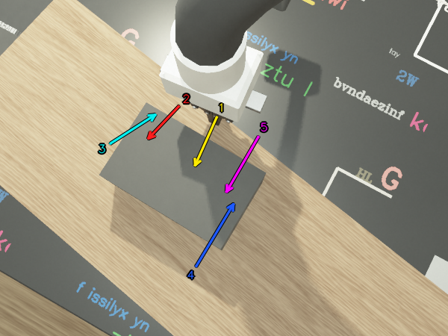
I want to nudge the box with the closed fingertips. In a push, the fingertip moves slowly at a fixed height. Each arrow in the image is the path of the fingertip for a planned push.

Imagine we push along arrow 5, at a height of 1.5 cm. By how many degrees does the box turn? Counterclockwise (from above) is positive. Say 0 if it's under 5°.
-21
